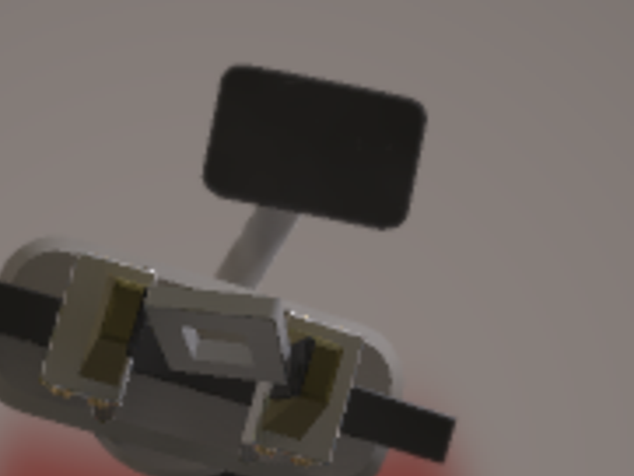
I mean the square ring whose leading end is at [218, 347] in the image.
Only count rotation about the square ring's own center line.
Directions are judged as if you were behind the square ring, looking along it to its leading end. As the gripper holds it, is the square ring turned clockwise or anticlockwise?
clockwise

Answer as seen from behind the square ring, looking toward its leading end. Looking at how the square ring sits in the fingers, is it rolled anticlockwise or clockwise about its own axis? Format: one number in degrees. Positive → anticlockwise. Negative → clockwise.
-21

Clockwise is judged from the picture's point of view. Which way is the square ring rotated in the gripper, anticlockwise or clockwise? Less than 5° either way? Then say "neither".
anticlockwise

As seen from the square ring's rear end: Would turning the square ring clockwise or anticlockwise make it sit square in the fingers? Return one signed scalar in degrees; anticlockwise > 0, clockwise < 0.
+21
